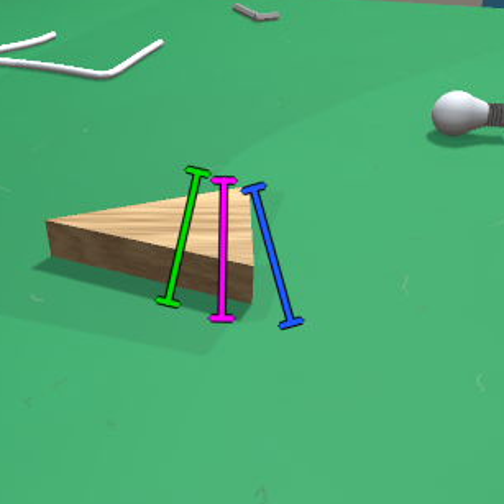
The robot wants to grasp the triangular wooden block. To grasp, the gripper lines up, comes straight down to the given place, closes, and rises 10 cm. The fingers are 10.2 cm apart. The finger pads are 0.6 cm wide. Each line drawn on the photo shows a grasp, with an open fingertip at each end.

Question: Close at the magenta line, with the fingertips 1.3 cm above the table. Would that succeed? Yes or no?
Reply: Yes
